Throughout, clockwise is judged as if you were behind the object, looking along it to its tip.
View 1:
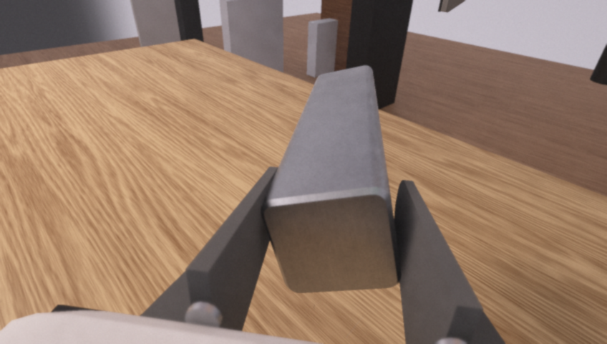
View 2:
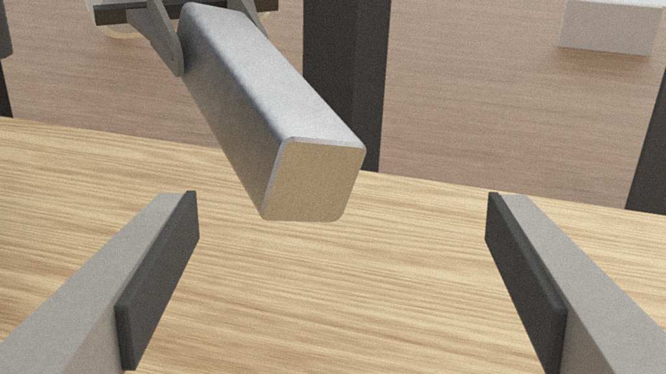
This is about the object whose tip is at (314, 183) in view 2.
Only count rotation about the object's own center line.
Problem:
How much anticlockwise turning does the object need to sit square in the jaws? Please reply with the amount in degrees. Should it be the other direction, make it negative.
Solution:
-15
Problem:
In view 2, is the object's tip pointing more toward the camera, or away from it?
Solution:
Toward
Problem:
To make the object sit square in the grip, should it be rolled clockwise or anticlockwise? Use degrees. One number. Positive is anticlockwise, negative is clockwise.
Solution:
-15
